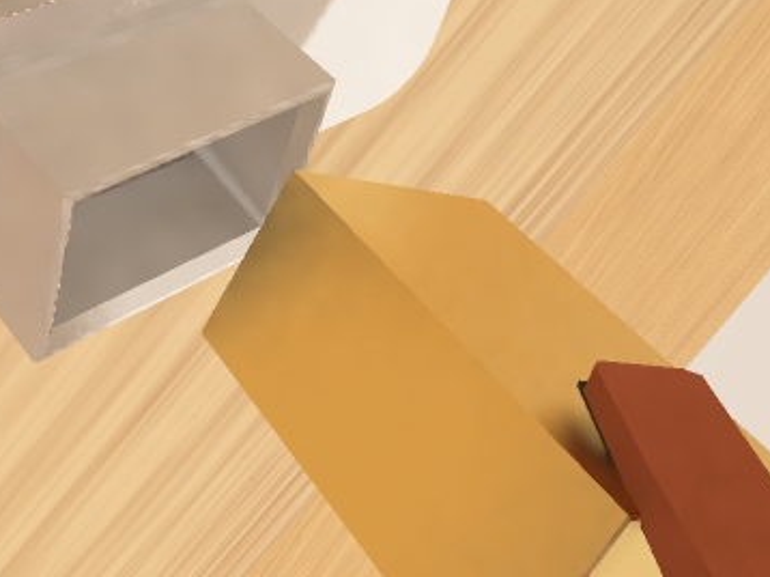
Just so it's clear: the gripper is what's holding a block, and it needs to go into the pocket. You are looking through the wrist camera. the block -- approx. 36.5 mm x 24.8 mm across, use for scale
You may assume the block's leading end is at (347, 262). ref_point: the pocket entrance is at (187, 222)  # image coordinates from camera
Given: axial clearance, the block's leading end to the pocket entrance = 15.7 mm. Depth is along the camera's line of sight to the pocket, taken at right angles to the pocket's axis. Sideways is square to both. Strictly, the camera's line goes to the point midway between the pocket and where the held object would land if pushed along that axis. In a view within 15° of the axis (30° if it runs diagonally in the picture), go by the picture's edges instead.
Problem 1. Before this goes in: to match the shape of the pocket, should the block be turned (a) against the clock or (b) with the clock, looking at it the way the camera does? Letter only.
a

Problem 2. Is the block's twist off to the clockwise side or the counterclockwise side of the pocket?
clockwise

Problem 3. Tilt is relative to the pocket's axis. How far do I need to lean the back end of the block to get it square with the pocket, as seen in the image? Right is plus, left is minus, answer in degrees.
2°

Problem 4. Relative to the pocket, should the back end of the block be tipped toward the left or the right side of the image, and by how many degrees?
Toward the right side, 2 degrees

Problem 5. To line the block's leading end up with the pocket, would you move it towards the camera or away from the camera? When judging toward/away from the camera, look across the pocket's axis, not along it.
towards

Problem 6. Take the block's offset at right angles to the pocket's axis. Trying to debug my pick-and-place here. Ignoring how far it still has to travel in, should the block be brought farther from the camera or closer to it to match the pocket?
Closer

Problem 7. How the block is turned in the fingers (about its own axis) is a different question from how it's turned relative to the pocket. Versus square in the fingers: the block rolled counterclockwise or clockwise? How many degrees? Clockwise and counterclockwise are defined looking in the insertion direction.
19 deg clockwise

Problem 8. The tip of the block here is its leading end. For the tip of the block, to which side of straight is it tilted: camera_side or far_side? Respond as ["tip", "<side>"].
["tip", "far_side"]

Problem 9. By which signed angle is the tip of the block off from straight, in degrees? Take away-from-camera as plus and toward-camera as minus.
+14°
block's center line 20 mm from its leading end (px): (446, 368)
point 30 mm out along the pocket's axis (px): (344, 392)
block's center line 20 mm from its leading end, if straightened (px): (461, 375)
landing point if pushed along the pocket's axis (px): (268, 183)
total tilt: 14 deg
